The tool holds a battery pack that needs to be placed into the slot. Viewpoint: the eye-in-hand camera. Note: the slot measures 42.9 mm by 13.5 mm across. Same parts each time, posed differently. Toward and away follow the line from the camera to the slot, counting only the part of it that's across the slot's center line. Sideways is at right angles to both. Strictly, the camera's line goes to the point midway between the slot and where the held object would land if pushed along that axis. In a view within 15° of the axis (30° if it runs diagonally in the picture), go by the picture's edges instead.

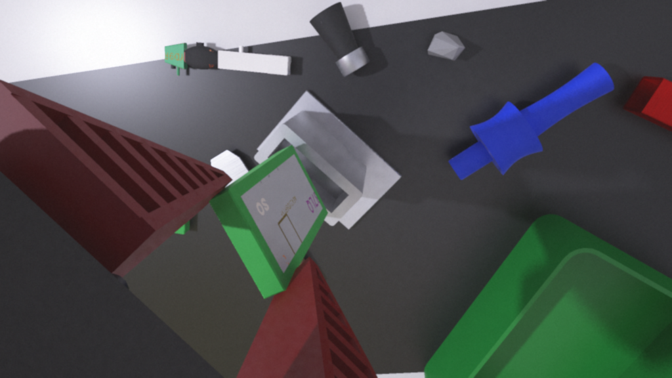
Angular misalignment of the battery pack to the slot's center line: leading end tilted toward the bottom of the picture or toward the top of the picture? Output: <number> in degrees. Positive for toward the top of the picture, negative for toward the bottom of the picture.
-1
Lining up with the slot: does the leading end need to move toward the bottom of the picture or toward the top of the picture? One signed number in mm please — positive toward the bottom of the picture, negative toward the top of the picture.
-2
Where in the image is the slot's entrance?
[308, 176]

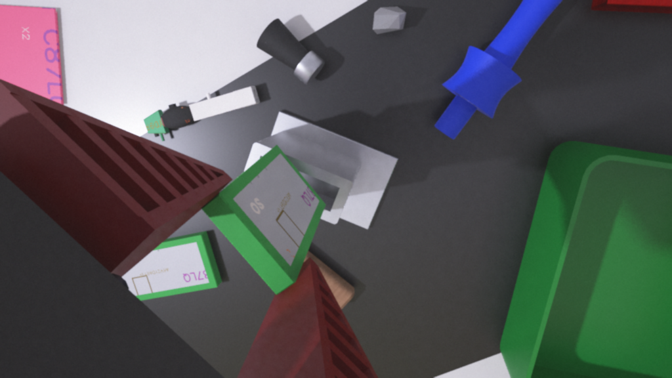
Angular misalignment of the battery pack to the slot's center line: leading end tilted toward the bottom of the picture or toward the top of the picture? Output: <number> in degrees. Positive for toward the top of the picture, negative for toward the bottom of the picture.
3
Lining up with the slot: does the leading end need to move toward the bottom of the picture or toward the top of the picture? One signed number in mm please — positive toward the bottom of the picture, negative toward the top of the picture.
3
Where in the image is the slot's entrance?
[295, 183]

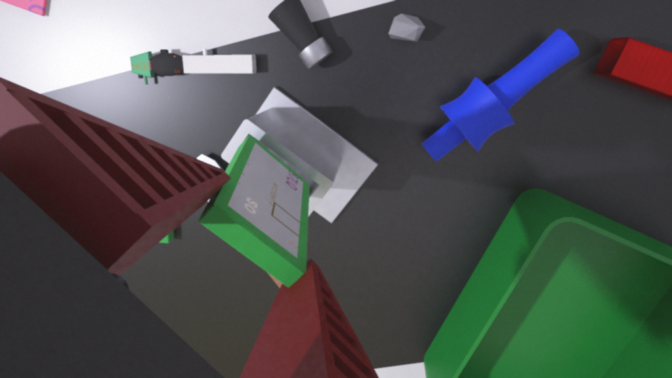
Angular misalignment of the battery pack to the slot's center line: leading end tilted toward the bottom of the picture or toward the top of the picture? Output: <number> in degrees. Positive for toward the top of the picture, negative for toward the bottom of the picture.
6
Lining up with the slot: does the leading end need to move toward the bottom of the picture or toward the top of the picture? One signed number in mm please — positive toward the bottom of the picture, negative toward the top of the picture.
3
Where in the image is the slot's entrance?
[276, 169]

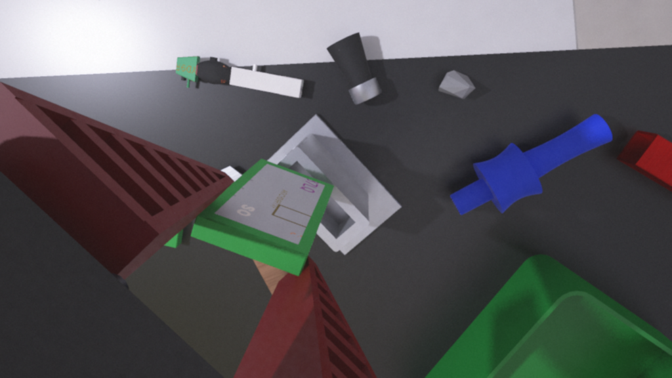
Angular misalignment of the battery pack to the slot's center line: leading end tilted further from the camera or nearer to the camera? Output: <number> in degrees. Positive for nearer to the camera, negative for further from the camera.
4
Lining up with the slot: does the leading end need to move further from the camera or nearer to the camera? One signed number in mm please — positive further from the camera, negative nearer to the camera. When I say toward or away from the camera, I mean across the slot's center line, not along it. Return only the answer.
5
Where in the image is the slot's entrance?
[316, 200]

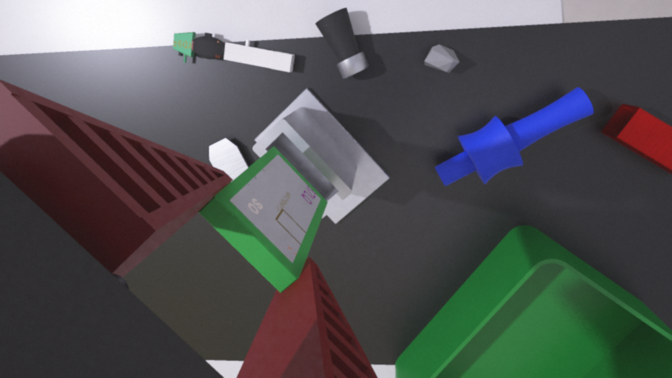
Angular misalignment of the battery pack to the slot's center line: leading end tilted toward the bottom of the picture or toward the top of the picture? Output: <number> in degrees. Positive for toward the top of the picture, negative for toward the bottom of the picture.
0
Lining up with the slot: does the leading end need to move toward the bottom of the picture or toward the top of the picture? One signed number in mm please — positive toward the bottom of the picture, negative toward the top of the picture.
0
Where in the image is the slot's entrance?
[302, 170]

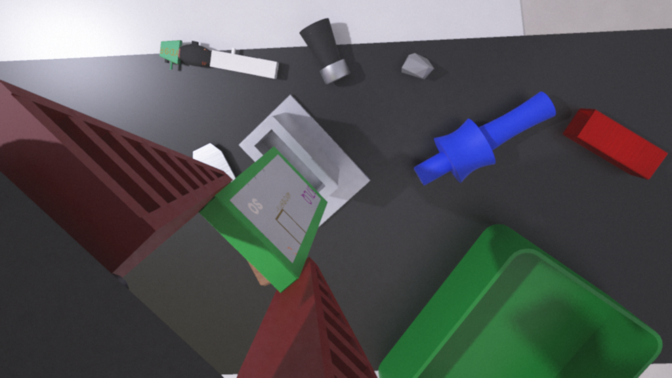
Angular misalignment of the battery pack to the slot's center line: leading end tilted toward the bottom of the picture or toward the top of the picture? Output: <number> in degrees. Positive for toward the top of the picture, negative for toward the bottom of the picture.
5
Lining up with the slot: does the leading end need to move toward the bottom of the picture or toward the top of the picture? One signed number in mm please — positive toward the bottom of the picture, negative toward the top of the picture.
-2
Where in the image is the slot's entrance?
[290, 166]
